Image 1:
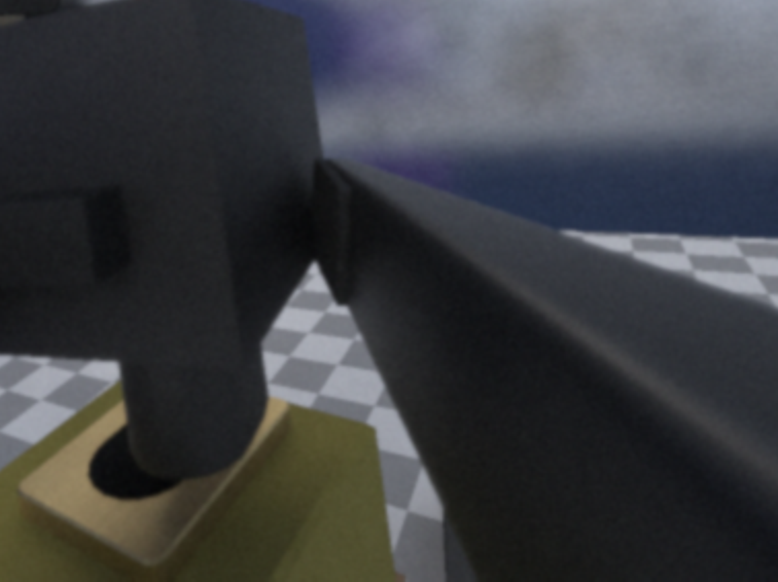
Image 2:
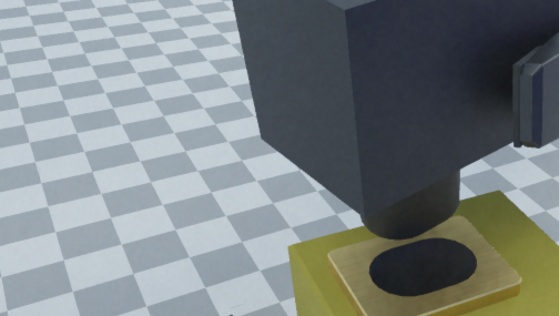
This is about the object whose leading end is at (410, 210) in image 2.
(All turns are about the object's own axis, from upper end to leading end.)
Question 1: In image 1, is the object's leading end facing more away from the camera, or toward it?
away

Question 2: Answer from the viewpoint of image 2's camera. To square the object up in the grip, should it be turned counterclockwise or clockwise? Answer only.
counterclockwise

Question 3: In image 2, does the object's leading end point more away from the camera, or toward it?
away

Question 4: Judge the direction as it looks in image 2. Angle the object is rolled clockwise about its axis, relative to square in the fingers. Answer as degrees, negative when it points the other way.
23

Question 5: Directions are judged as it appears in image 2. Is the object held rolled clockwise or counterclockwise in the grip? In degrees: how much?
clockwise, 23°
